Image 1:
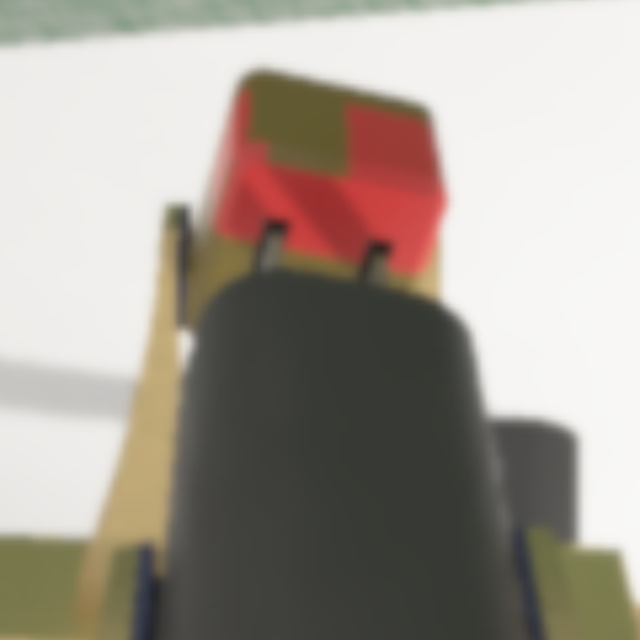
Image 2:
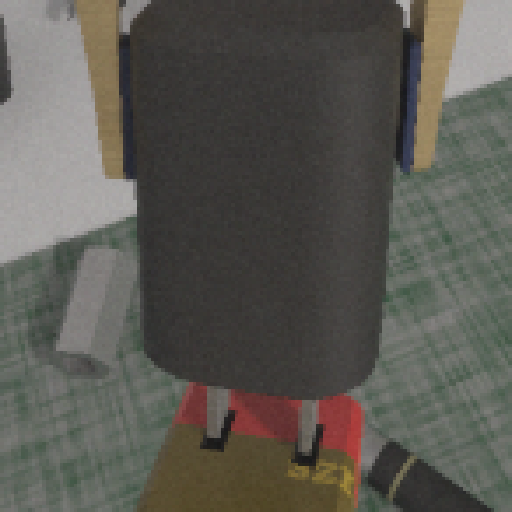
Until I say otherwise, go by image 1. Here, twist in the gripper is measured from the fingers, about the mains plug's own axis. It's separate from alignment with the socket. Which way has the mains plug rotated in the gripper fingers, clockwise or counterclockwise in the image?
Clockwise
